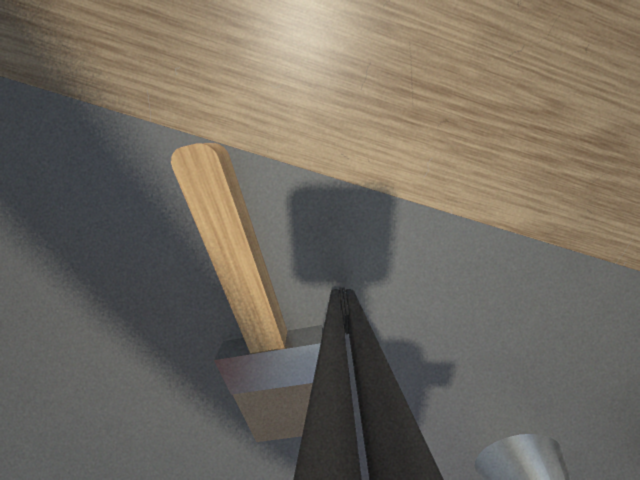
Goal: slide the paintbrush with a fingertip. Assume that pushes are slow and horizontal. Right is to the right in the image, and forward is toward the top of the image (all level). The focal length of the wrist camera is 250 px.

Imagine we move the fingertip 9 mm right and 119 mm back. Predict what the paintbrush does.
It slides along with almost no turn.

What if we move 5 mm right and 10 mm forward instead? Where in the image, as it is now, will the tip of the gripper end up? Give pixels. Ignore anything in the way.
(353, 278)

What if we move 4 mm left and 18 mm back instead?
(332, 325)

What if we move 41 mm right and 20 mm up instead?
(444, 326)
